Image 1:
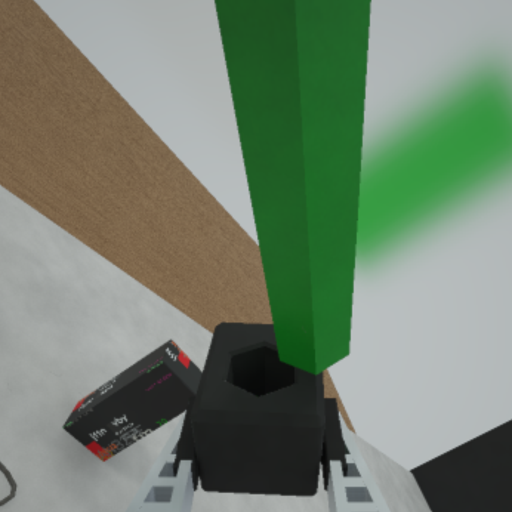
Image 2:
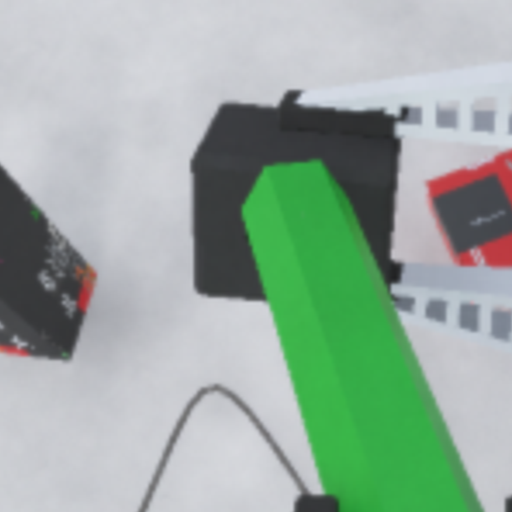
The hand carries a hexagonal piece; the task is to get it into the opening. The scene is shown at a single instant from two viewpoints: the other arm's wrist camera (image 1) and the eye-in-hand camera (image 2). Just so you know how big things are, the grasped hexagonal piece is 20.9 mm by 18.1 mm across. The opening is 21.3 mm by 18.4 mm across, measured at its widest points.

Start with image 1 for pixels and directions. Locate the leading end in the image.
(312, 341)
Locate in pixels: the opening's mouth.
(261, 366)
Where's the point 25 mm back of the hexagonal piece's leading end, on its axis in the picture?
(309, 277)
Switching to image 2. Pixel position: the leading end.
(295, 203)
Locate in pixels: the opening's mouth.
(300, 243)
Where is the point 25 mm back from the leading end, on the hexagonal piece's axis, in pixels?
(321, 277)
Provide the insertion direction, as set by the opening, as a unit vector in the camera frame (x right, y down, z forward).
[-0.03, -0.54, 0.84]
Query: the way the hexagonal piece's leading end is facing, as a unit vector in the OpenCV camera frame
[-0.32, -0.62, 0.72]
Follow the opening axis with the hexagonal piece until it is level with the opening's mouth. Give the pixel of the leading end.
(301, 183)
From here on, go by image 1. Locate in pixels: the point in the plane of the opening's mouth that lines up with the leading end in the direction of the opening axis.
(310, 368)
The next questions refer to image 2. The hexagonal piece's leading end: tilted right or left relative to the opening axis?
left
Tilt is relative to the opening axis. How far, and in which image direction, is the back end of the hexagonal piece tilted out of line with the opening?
19° to the right
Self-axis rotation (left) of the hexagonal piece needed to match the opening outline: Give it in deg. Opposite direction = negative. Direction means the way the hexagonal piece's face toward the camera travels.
-4
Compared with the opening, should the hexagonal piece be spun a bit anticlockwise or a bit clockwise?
clockwise
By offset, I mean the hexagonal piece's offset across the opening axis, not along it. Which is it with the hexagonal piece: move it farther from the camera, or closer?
Move it farther from the camera, 13.3 mm.
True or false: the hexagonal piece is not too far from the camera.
True
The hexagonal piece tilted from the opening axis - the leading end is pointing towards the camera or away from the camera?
towards
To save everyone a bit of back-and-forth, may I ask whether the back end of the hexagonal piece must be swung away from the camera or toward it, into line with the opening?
Toward
